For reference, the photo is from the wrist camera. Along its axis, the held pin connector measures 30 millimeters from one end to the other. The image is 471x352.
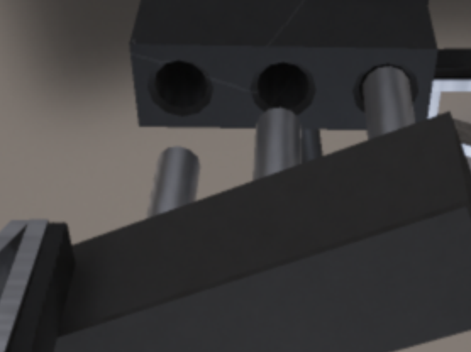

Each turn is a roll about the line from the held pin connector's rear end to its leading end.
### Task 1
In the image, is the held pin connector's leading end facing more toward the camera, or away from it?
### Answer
away
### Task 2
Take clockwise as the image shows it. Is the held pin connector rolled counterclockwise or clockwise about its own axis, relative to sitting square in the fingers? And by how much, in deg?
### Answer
counterclockwise, 25°
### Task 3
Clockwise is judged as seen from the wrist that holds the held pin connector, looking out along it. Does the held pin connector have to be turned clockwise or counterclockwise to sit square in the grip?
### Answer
clockwise
